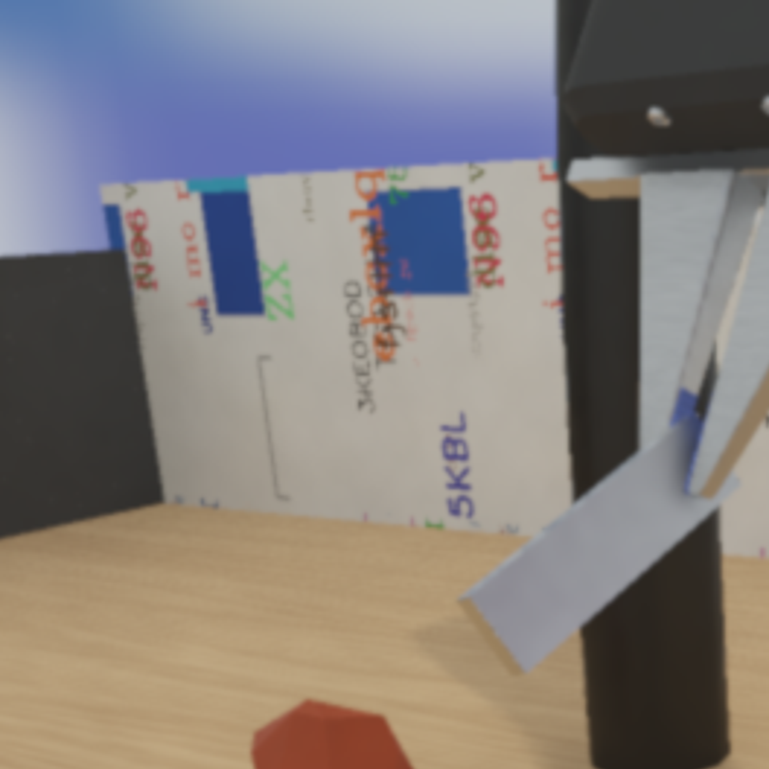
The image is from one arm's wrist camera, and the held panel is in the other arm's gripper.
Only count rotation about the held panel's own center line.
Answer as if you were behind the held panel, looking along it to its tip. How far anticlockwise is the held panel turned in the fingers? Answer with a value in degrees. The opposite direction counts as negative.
-19

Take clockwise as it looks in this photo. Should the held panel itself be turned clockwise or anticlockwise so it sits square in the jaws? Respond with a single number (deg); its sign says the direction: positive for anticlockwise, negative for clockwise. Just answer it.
-19

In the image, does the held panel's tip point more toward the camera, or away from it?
Toward
